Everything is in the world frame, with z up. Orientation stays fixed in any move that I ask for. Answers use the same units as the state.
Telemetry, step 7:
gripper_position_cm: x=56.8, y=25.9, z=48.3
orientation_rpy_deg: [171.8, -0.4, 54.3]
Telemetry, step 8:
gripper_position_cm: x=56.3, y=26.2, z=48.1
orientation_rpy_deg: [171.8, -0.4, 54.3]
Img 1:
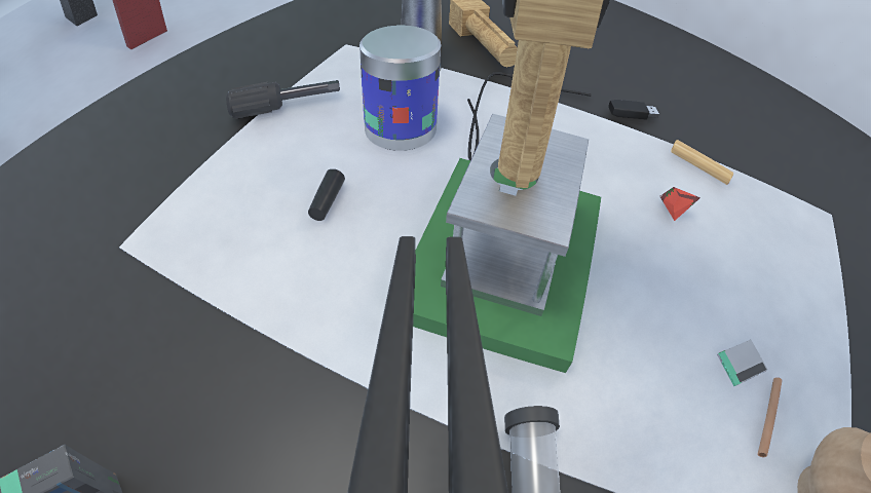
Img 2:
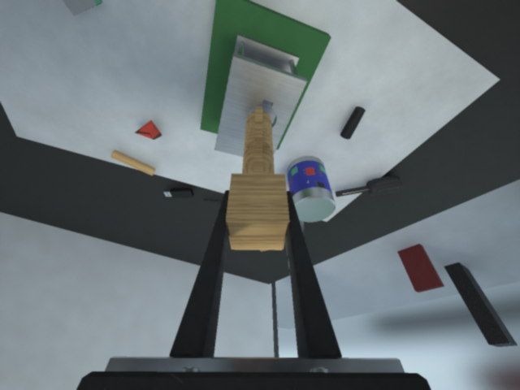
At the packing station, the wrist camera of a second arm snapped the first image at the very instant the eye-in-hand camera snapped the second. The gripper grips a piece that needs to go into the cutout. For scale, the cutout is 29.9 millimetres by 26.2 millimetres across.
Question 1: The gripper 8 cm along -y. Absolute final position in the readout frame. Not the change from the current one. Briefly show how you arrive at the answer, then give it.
Now at x=56.3, y=26.2, z=48.1
Move by x=0.0, y=-8.0, z=0.0
x: 56.3 + 0.0 = 56.3
y: 26.2 - 8.0 = 18.2
z: 48.1 + 0.0 = 48.1
Answer: x=56.3, y=18.2, z=48.1

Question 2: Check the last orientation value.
[171.8, -0.4, 54.3]

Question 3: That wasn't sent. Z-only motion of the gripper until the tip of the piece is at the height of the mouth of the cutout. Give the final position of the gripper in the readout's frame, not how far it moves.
x=56.3, y=26.2, z=48.1

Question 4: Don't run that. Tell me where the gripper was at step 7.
x=56.8, y=25.9, z=48.3
